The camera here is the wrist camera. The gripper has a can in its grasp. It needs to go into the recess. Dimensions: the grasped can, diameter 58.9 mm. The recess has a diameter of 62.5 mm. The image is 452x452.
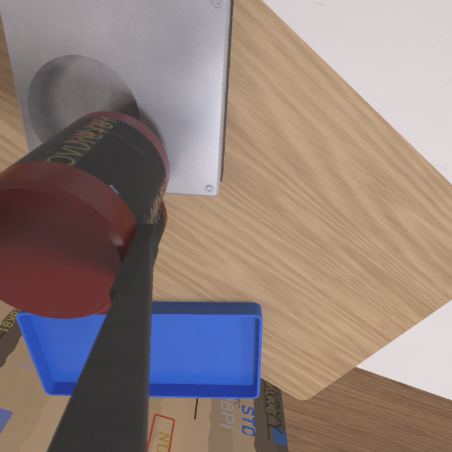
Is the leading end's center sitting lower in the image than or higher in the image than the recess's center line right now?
lower

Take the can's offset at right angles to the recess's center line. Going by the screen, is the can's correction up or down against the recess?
The correction is up on the screen.

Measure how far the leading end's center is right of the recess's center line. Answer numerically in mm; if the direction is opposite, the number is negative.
19.5

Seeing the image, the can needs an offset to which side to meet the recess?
The left

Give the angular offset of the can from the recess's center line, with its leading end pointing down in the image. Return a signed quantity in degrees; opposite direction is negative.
-4

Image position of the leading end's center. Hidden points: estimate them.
[116, 165]

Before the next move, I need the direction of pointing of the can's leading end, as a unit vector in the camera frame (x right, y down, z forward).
[0.03, -0.53, 0.85]

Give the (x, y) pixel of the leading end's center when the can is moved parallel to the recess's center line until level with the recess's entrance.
[124, 156]

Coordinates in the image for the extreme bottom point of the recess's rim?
[94, 170]

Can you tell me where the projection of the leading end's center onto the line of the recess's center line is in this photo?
[73, 122]

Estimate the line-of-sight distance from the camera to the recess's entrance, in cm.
21.9 cm

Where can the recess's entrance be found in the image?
[84, 117]

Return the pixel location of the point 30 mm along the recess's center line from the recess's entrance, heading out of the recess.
[60, 129]
